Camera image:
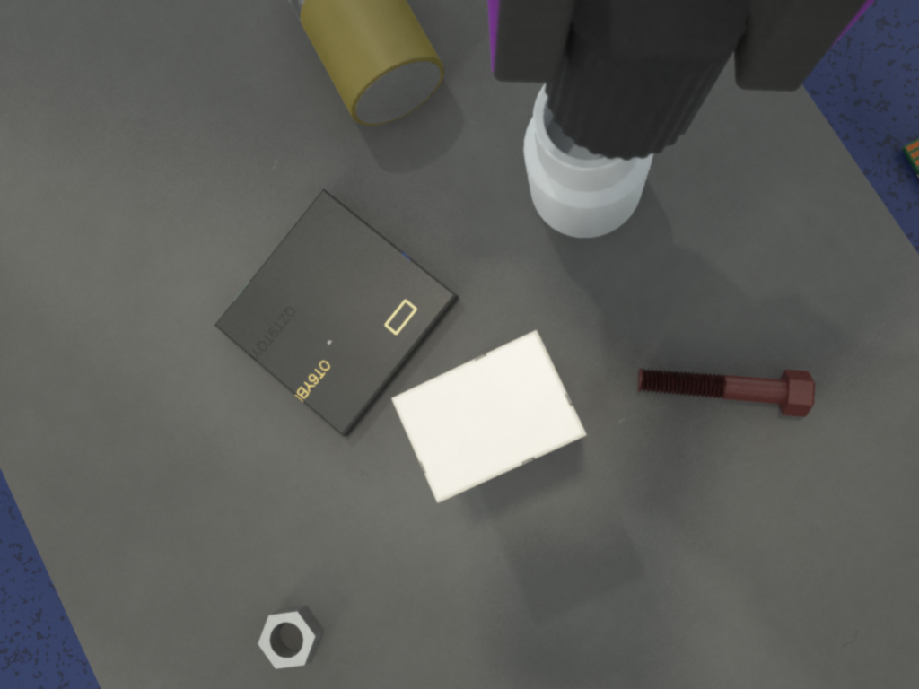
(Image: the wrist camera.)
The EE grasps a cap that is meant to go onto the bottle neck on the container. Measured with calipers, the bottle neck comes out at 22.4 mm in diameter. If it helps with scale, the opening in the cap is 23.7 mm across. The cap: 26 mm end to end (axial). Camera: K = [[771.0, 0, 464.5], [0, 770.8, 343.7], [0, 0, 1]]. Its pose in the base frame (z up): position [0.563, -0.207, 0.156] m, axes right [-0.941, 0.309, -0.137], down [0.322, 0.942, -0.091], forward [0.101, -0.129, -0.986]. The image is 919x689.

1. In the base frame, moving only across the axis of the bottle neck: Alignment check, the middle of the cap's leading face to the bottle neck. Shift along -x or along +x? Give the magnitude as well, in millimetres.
5.1 mm +x
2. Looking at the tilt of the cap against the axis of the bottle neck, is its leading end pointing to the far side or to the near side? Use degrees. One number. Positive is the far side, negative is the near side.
-8
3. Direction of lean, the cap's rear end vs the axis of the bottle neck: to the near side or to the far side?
Far side
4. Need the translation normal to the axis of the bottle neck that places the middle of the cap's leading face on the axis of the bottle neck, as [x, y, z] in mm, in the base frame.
[5.1, -1.6, 0.0]
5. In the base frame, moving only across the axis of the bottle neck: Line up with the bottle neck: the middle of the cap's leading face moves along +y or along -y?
-y
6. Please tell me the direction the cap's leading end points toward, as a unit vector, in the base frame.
[0.18, 0.08, -0.98]
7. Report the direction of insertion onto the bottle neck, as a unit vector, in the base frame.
[0.00, 0.00, -1.00]
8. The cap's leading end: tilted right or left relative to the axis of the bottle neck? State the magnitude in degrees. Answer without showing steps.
7° left
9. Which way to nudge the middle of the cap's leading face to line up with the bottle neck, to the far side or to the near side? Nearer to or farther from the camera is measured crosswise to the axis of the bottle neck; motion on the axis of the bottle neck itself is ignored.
Near side
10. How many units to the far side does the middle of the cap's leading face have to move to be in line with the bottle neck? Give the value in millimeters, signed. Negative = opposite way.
-0.7
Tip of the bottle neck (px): (590, 114)
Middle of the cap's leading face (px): (621, 89)
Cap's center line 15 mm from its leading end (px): (640, 39)
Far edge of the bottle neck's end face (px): (595, 61)
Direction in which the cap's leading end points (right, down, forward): [-0.01, 0.22, 0.98]
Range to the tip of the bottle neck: 15.9 cm
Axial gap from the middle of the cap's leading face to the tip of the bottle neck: 10.9 mm
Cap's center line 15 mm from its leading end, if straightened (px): (627, 50)
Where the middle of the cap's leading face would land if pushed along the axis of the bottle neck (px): (617, 112)
